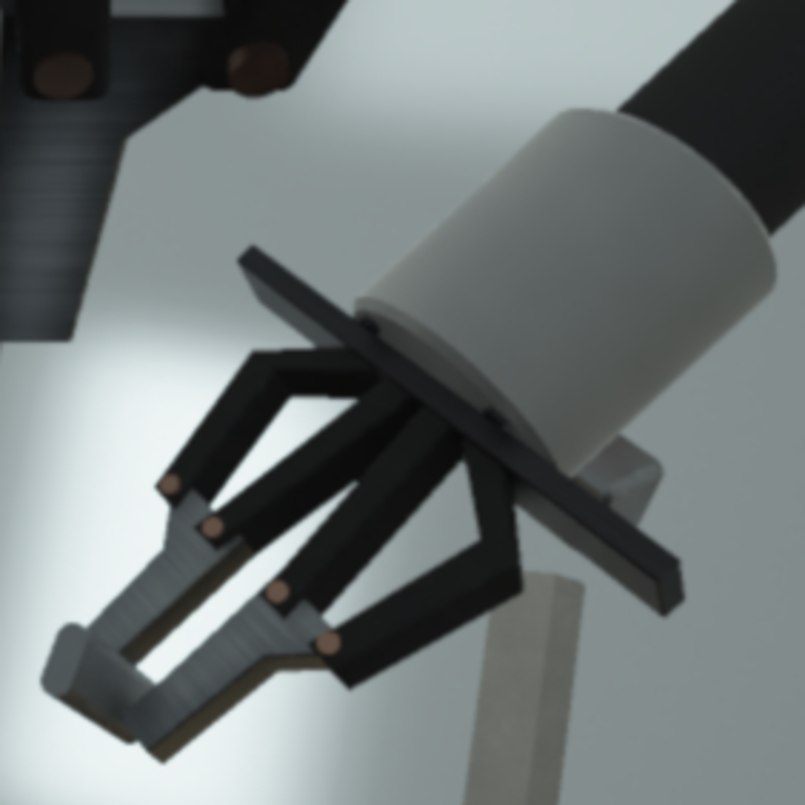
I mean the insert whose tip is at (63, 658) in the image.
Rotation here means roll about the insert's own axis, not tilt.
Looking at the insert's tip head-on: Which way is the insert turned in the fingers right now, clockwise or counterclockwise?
Counterclockwise
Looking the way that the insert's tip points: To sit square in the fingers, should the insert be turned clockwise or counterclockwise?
Counterclockwise
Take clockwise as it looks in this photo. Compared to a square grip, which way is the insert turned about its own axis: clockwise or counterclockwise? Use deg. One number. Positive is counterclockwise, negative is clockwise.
29
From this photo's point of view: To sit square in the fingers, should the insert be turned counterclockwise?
No
